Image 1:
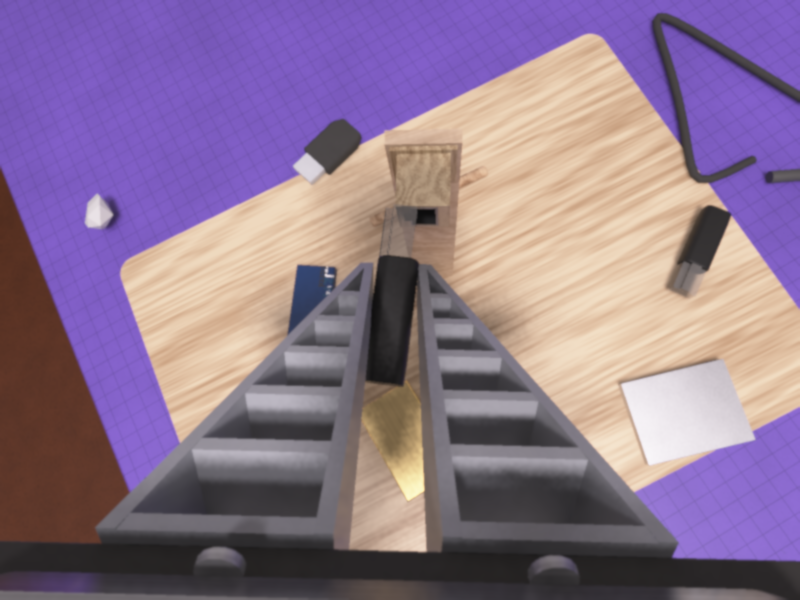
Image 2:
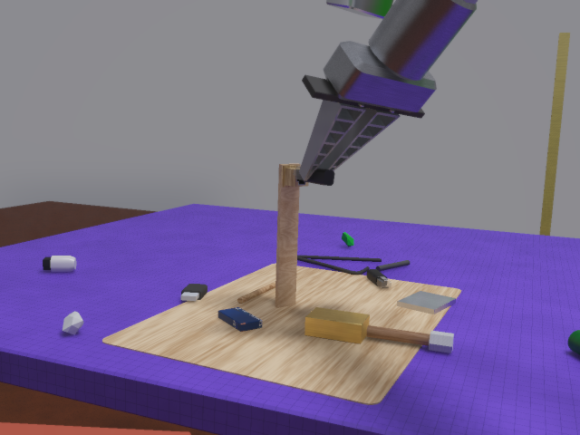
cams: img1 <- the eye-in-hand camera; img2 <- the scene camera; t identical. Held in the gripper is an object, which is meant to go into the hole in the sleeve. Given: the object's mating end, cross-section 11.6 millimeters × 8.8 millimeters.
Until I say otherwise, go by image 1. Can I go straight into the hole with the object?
Not yet. Tilt the object's rear end 6° right, pivoting on its tip. Roll it 6° counterclockwise, as seen from its rear end. Move the object 5 mm right and 5 mm to the far side. Then push it straight in.
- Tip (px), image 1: (405,212)
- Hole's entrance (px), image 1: (423,216)
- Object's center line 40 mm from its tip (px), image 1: (387,351)
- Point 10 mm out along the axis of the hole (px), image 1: (423,249)
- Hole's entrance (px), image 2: (302,177)
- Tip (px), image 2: (298,172)
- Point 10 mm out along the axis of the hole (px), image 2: (308,178)
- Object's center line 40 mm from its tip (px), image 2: (323,176)
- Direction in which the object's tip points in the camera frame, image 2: [-0.52, -0.15, 0.84]
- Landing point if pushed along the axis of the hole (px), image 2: (297,172)
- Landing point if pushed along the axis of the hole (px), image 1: (405,210)
